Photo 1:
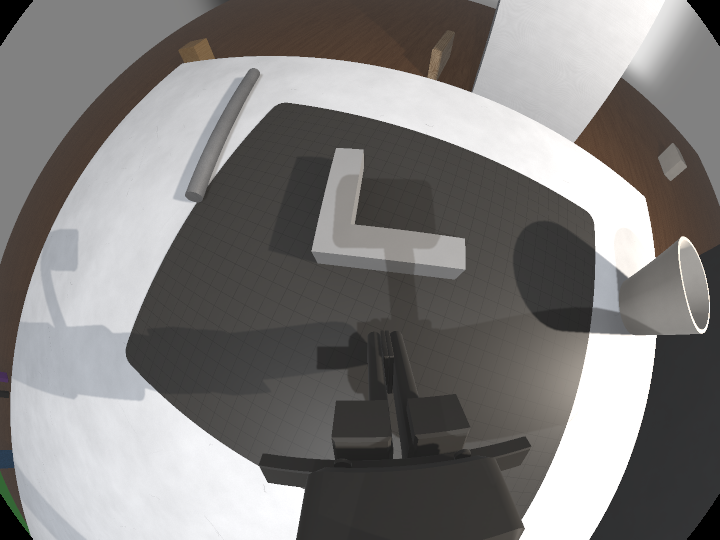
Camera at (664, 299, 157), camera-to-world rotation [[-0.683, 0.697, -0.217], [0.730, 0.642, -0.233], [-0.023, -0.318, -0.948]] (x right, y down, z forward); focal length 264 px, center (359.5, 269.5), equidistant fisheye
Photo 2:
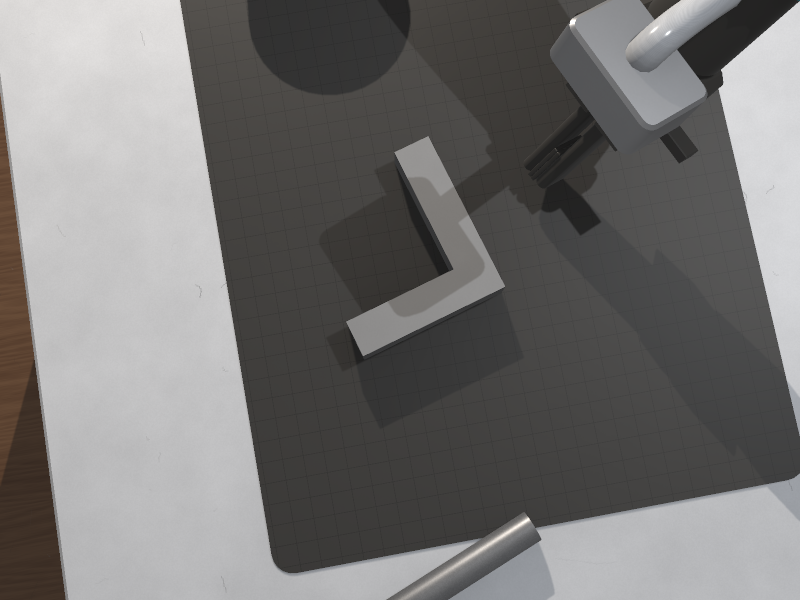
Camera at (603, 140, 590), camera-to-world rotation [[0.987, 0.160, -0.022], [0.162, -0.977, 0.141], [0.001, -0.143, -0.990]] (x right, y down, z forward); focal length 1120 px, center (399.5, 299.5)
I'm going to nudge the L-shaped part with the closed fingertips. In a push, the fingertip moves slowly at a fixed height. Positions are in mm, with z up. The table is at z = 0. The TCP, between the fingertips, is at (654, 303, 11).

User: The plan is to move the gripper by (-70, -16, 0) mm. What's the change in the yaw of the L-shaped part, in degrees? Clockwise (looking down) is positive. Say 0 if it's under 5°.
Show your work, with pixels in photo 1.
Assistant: The push goes from (384, 348) to (439, 242).
In photo 1, it goes mostly up.
The center of mass is at (369, 224).
The push's line passes right of the center of mass.
Pushing up, right of the center of mass, turns it counterclockwise.
Answer: -25
